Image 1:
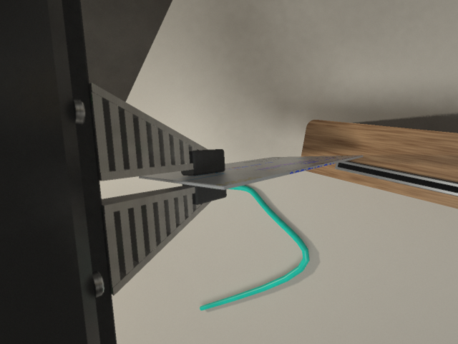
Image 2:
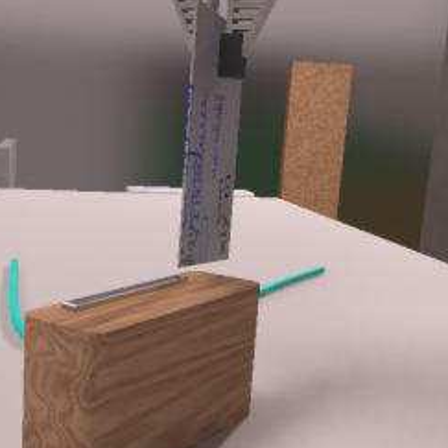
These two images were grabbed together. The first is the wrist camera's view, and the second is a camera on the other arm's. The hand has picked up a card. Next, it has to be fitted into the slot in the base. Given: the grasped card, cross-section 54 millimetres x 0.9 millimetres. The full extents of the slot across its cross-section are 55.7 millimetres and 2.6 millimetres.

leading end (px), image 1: (310, 157)
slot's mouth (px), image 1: (401, 178)
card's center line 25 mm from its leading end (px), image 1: (283, 161)
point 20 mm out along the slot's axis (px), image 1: (393, 184)
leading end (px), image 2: (205, 263)
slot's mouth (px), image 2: (130, 288)
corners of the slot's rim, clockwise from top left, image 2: (68, 302), (176, 275), (182, 276), (75, 303)
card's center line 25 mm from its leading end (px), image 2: (210, 193)
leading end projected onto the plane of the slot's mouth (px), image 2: (204, 271)
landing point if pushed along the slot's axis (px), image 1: (312, 156)
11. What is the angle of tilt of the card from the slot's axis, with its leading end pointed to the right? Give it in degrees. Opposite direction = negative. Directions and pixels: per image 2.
0
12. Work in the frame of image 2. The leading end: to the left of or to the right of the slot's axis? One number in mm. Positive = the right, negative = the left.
+24.6
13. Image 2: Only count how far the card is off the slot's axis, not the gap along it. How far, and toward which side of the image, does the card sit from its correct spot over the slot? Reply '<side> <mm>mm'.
right 24.6mm
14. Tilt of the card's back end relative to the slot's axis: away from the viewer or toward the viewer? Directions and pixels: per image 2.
away
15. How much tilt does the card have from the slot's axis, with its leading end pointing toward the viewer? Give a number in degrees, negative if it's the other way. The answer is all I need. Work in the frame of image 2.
+6
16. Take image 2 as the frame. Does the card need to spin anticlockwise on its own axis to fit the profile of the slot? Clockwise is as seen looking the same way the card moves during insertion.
no
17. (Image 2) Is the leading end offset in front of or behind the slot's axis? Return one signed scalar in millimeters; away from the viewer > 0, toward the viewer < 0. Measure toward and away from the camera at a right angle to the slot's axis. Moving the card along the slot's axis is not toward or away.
+34.1
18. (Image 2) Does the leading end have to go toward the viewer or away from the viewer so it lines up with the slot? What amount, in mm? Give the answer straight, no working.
34.1 mm toward
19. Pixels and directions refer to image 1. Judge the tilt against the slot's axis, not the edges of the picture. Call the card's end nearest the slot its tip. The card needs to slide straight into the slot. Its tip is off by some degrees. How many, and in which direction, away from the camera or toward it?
6 degrees, toward the camera.
